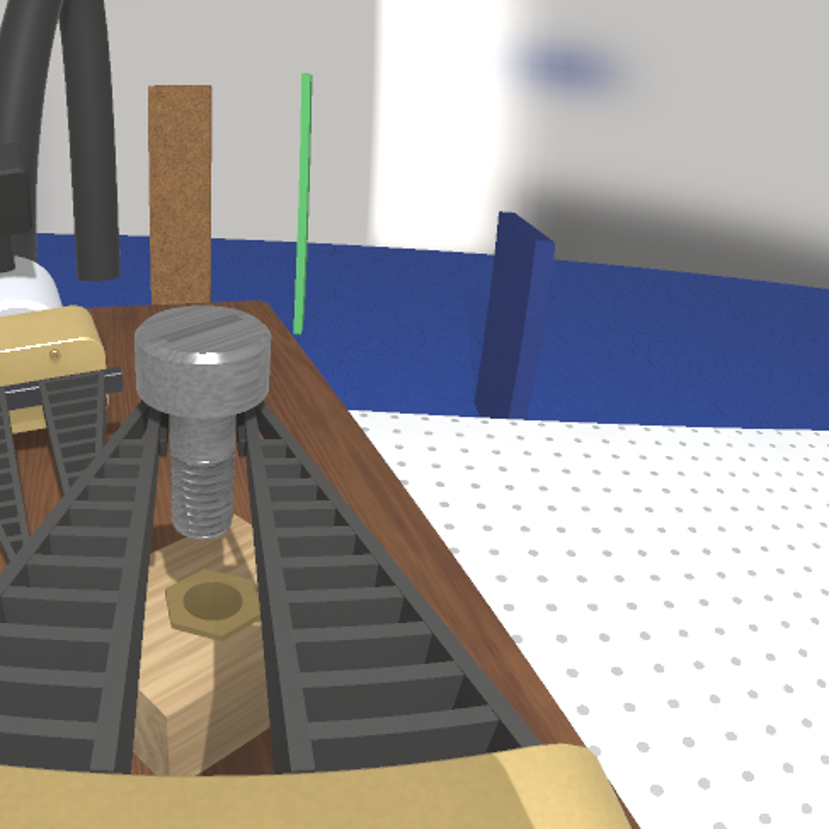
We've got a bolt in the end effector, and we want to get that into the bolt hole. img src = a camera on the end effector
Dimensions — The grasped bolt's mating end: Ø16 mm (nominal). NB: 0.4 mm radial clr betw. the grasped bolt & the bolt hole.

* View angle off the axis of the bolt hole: 48 degrees
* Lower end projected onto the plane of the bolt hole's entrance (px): (202, 603)
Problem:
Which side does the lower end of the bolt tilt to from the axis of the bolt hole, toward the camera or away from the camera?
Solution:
Away
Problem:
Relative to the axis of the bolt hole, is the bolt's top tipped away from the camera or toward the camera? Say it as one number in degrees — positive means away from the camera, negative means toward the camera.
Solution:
-3
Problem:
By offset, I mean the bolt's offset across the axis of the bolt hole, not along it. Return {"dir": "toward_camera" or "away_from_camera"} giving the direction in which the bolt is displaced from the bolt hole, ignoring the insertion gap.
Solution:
{"dir": "toward_camera"}
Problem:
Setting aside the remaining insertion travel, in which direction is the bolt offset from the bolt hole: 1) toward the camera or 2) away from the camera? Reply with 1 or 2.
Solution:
1
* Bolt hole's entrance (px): (212, 600)
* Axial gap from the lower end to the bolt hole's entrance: 28.6 mm
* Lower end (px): (202, 521)
